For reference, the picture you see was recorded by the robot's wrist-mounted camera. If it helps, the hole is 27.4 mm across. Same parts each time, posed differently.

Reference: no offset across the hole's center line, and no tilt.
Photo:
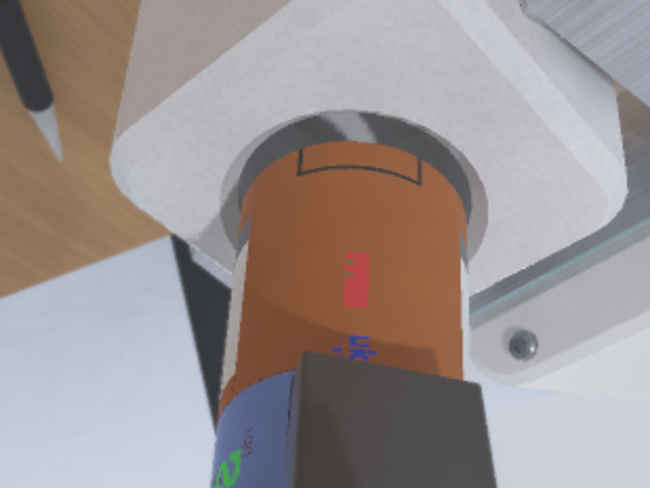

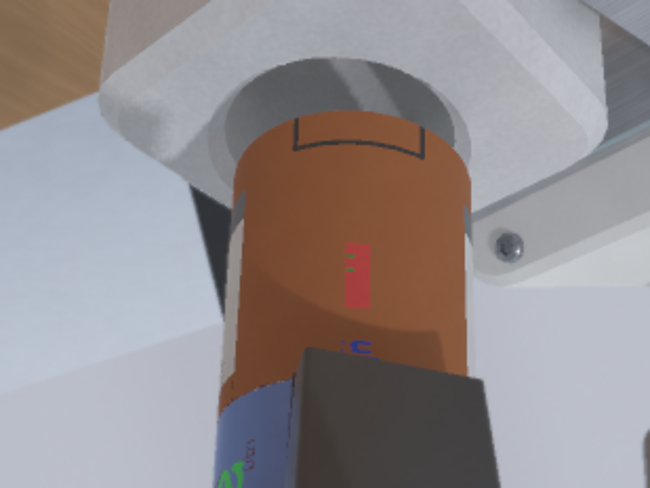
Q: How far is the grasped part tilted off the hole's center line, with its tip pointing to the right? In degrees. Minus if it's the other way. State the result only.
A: 0

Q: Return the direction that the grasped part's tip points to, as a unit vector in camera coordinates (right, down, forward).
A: [0.00, -0.93, 0.36]

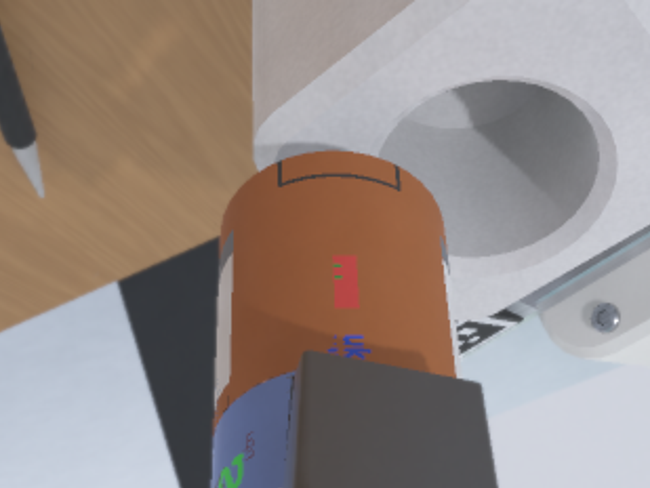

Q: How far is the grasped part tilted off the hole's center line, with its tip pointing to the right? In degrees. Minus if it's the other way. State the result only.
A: 1

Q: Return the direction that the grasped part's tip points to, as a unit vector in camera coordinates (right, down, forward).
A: [-0.06, -0.84, 0.54]

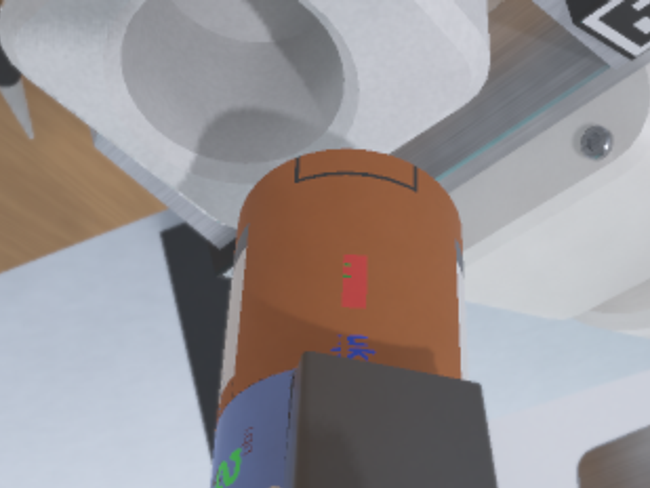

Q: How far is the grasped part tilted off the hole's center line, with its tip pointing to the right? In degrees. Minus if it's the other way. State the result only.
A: 0

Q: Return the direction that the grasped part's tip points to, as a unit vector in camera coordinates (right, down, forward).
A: [0.00, -0.84, 0.54]

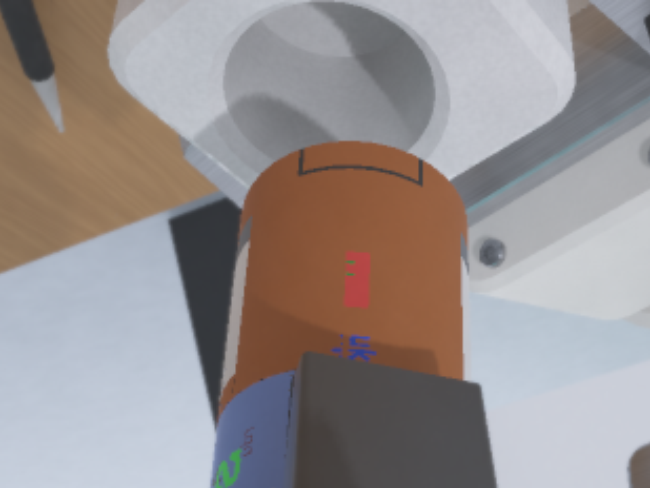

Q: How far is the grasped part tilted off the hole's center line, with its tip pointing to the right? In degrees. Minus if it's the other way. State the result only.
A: 0

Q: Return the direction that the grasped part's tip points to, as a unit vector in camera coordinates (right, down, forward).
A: [0.01, -0.86, 0.51]

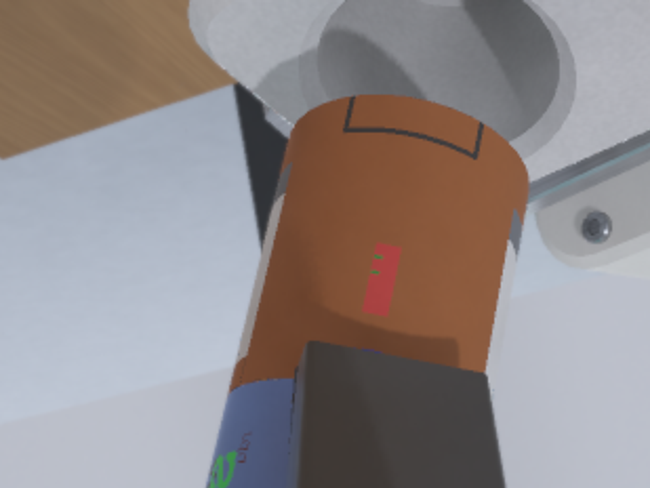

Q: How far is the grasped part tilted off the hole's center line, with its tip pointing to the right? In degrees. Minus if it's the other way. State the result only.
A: 5

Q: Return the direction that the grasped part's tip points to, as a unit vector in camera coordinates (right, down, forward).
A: [0.18, -0.95, 0.25]

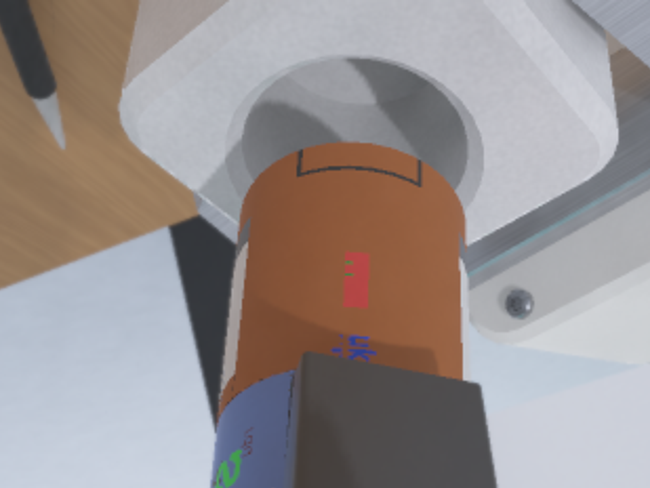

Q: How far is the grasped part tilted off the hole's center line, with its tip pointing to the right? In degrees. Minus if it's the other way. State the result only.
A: 0

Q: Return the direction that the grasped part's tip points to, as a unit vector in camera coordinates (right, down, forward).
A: [0.01, -0.86, 0.51]

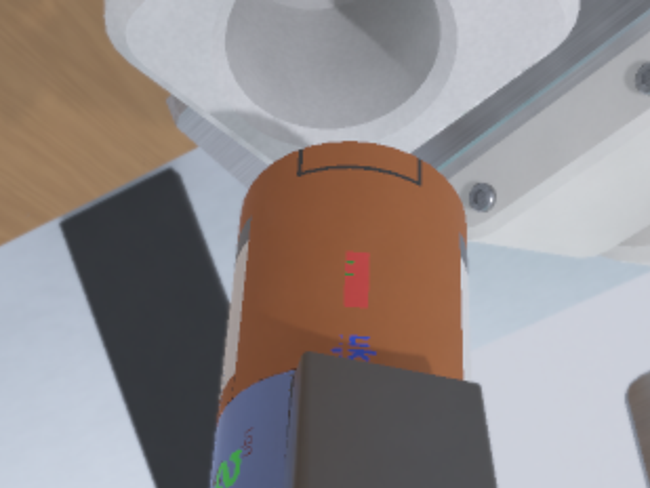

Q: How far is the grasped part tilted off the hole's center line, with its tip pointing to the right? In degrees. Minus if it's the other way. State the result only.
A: 8

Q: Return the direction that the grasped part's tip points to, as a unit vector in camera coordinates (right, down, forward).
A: [0.01, -0.86, 0.51]
